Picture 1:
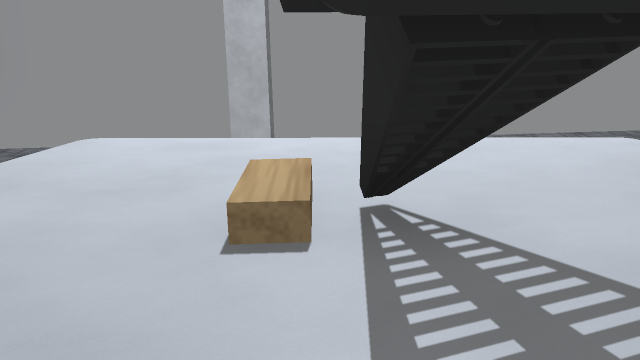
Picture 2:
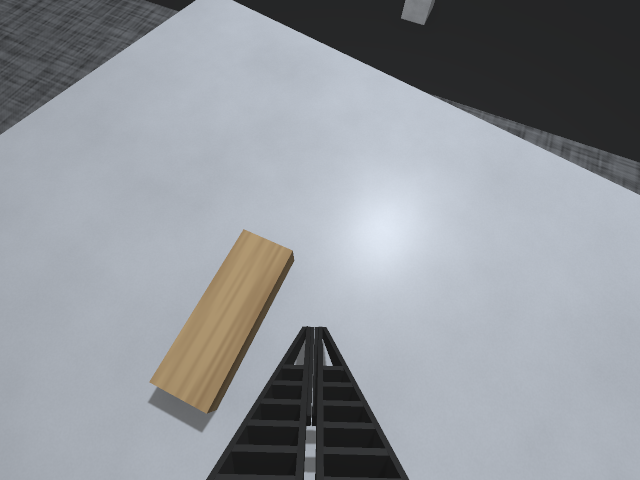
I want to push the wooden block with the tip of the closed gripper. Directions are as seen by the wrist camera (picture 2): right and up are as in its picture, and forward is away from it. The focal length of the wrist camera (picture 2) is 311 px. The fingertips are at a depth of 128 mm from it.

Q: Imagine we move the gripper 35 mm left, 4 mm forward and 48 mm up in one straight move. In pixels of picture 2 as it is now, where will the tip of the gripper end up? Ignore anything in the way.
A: (231, 215)

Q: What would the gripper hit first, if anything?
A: The wooden block

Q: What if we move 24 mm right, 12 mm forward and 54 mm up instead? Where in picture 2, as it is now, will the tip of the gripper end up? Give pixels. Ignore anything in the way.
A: (369, 204)
